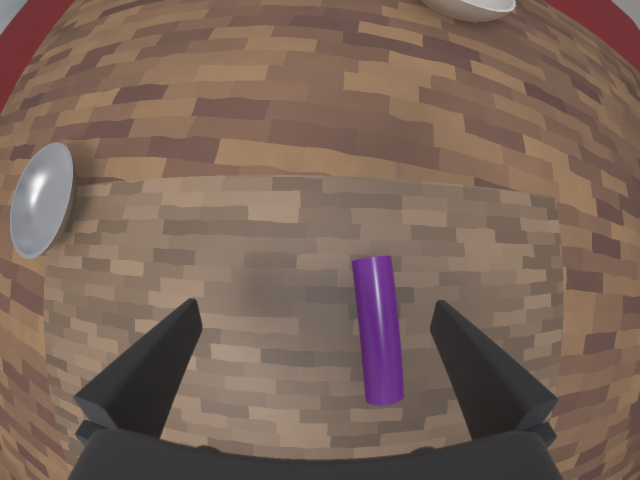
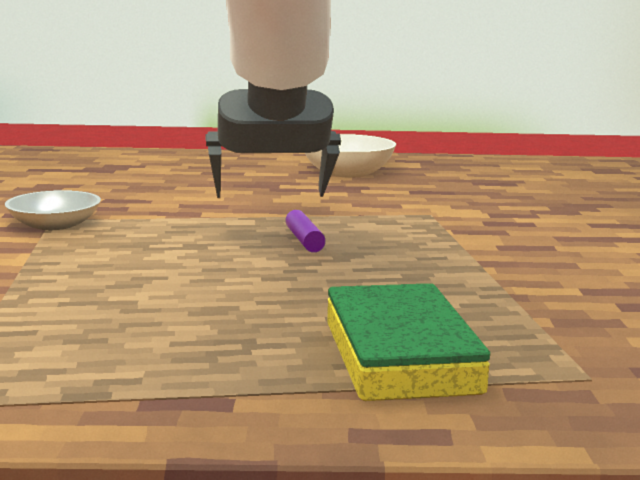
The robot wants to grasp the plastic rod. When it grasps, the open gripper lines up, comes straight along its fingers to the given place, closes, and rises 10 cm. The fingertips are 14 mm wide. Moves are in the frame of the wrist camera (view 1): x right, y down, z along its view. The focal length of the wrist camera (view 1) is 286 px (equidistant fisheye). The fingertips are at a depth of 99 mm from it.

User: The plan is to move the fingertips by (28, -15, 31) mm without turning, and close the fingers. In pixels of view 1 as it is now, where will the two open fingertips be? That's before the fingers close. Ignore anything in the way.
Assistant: (283, 268) and (461, 267)

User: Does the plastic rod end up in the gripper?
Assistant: Yes

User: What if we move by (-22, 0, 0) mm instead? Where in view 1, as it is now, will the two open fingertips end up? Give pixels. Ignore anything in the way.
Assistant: (152, 309) and (376, 318)

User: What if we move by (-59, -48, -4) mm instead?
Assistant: (83, 195) and (273, 184)

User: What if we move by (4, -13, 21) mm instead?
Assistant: (225, 273) and (424, 274)

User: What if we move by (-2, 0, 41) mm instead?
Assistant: (228, 294) and (399, 295)

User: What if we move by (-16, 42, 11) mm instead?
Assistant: (187, 391) and (379, 400)

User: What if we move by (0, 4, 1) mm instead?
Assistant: (201, 322) and (431, 323)
